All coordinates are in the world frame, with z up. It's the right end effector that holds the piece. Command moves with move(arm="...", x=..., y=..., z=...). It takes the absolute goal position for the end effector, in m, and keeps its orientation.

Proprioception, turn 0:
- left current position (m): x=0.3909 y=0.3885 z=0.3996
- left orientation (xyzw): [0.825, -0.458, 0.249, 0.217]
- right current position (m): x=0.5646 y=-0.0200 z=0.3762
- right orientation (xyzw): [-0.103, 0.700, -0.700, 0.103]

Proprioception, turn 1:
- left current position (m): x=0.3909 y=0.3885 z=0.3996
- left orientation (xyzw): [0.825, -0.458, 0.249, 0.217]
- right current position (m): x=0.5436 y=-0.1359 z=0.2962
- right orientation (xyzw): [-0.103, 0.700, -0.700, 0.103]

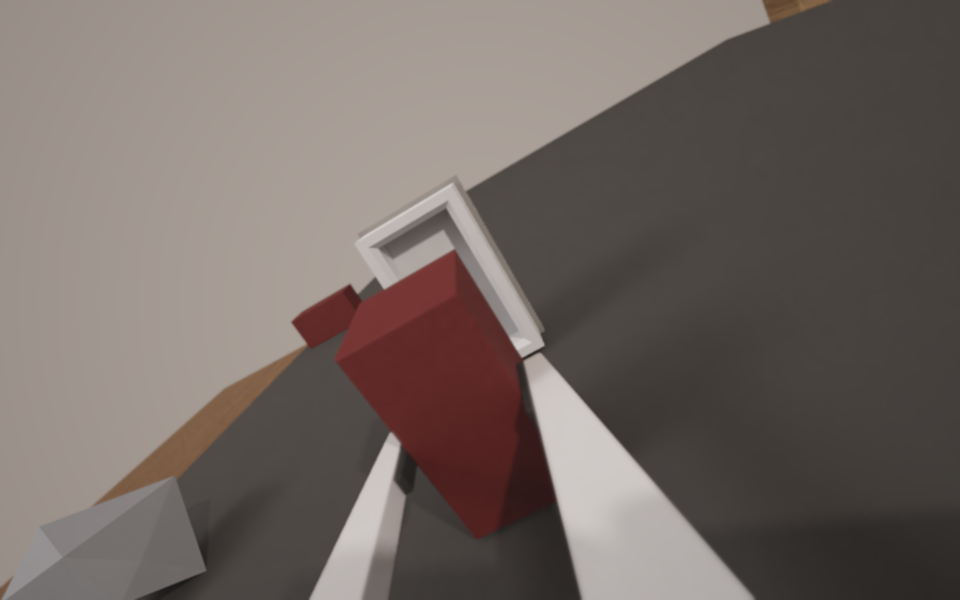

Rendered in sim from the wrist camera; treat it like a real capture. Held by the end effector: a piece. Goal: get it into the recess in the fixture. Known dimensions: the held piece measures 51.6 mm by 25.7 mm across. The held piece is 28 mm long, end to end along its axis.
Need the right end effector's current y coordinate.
-0.1359
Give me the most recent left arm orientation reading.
[0.825, -0.458, 0.249, 0.217]
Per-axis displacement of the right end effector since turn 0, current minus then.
x=-0.0210 y=-0.1159 z=-0.0800
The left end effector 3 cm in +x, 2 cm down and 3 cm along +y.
move(arm="left", x=0.4209, y=0.4185, z=0.3796)
